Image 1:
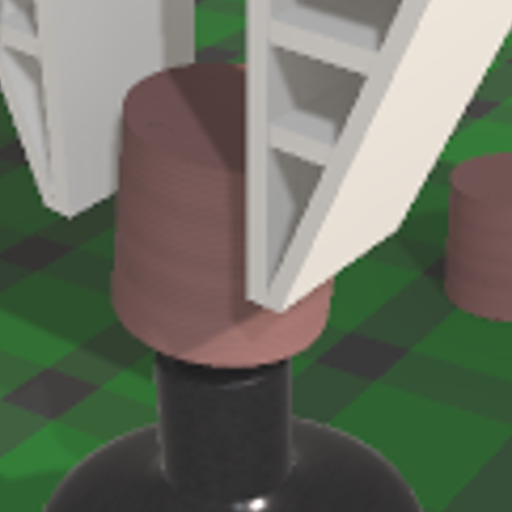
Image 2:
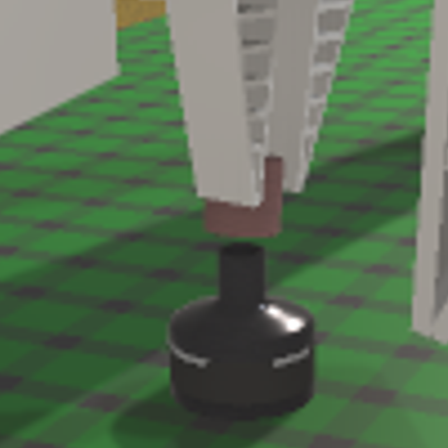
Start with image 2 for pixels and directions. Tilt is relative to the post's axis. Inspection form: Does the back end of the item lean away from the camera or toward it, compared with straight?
The back end leans 8° away from the camera.

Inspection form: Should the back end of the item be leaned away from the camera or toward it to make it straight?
The back end should be leaned 8° toward the camera.

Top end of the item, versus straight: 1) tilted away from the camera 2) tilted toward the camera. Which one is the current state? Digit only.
1

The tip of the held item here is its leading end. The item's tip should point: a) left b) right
b
